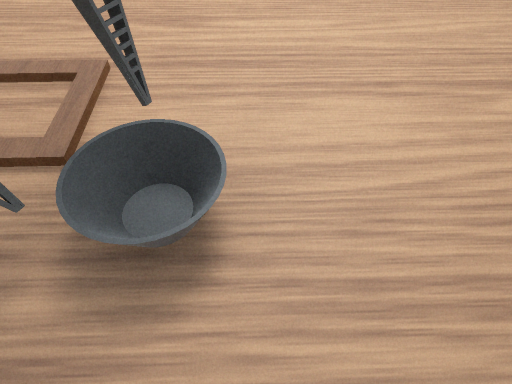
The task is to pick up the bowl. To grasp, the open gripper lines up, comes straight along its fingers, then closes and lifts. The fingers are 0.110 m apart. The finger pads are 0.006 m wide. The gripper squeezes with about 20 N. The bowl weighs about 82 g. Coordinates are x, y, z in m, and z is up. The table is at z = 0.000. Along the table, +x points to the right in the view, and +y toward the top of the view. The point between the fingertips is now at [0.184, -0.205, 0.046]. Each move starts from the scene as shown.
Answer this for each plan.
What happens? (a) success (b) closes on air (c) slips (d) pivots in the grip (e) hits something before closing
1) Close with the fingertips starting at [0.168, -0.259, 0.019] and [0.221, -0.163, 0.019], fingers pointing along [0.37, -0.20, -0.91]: c
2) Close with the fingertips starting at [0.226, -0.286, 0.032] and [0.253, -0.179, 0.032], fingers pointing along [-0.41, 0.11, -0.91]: a
